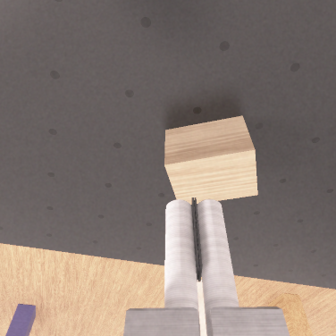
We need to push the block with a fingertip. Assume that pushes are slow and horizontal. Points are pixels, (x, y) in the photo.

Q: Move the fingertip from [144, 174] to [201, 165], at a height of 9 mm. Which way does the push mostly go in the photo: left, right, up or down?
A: right

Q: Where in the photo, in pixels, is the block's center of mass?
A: [210, 161]

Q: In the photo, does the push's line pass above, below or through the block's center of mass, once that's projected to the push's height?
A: Below it

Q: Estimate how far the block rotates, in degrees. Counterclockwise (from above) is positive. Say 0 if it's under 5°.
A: 28
